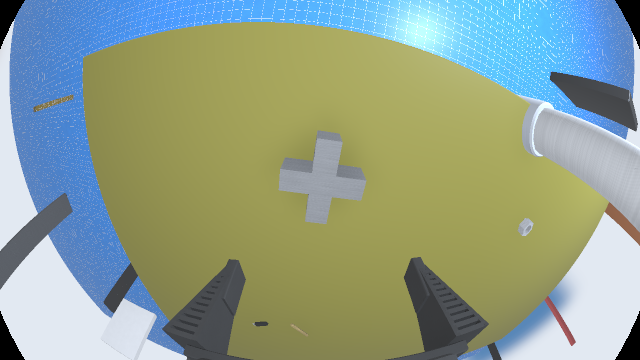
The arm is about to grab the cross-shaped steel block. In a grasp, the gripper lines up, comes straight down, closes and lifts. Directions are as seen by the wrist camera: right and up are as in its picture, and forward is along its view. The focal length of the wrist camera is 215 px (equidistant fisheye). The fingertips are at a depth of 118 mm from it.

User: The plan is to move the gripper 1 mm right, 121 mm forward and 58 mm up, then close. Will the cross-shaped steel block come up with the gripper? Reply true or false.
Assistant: true

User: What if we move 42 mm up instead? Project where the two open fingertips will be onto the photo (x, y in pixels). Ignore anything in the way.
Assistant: (238, 202) and (411, 201)

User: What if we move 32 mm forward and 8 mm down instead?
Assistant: (257, 263) and (390, 262)
